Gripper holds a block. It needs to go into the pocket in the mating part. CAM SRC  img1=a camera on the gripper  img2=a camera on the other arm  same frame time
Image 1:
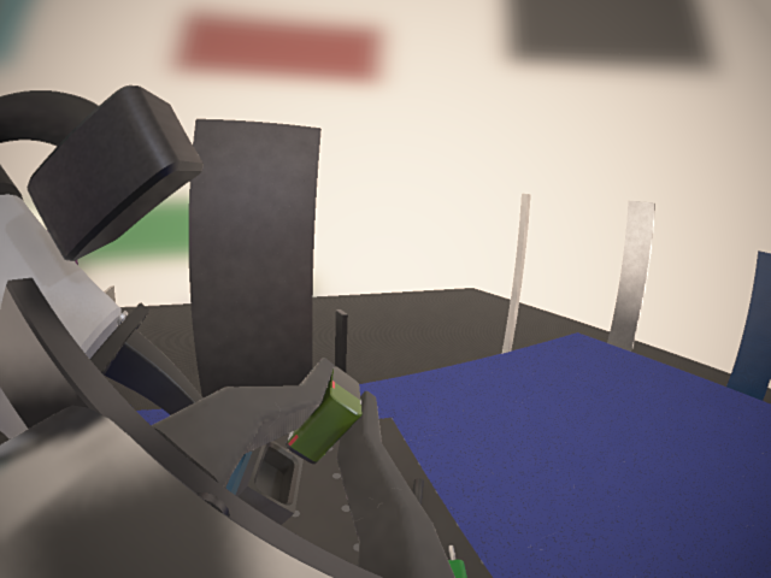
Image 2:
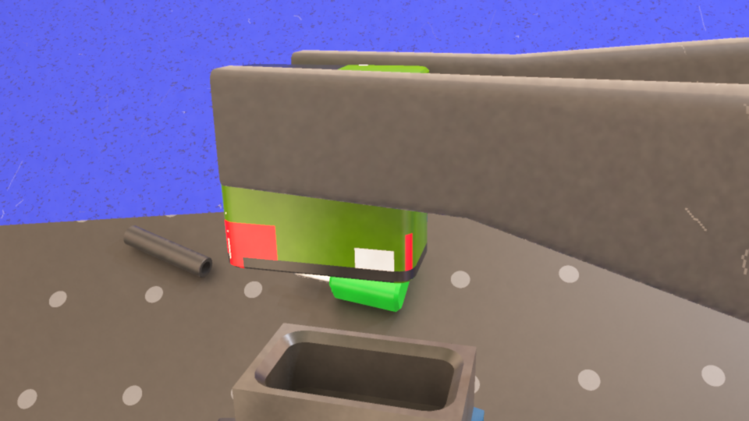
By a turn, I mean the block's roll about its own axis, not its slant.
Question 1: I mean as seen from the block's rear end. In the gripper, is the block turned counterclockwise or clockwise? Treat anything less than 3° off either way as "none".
counterclockwise

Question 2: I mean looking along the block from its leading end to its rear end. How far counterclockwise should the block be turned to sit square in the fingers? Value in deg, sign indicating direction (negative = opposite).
5

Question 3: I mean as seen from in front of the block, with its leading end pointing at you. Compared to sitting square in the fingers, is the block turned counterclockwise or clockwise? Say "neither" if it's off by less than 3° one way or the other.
clockwise

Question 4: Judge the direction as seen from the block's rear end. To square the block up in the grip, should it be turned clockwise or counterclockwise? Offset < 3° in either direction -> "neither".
clockwise
